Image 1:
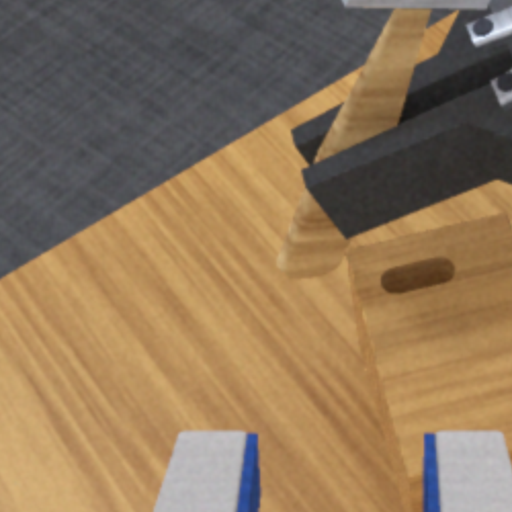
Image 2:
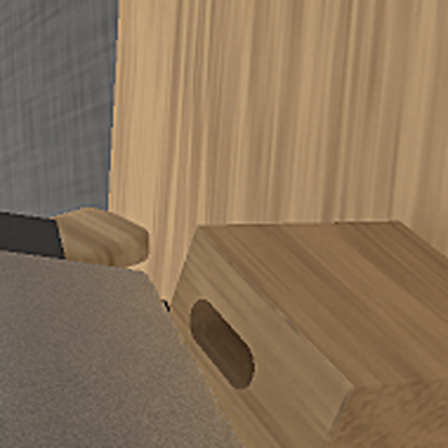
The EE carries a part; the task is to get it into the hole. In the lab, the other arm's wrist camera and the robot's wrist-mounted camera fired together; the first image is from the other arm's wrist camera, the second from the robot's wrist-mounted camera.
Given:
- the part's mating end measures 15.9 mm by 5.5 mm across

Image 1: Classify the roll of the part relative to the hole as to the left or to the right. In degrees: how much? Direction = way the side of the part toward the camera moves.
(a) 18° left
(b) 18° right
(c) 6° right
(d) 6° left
c
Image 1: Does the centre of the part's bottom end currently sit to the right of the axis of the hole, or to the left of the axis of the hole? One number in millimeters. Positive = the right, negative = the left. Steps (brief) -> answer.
Leading end at (304, 272), hole at (418, 275)
Gap along the axis ≈ 4.6 mm
Pushed straight in, it lands at (306, 283)
Its miss has a component of 111.6 px to the left
Scale that way ≈ 4.22 px/mm
Offset = 111.6 / 4.22 = 26.4 mm
Final answer: -26.4
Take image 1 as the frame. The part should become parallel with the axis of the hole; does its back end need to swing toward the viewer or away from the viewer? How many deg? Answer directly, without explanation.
toward, 2°
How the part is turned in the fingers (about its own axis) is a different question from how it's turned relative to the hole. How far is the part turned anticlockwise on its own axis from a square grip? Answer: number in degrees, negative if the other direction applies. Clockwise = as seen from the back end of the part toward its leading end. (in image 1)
6
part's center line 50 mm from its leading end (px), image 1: (365, 124)
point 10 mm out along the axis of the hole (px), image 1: (416, 250)
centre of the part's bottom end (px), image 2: (128, 229)
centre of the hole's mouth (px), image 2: (220, 343)
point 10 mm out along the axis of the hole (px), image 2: (165, 347)
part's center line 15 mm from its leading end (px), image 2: (69, 249)
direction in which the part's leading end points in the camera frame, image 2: [0.74, -0.23, 0.64]
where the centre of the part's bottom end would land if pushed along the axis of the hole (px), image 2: (151, 228)
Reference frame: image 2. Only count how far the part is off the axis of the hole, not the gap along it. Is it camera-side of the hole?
No.
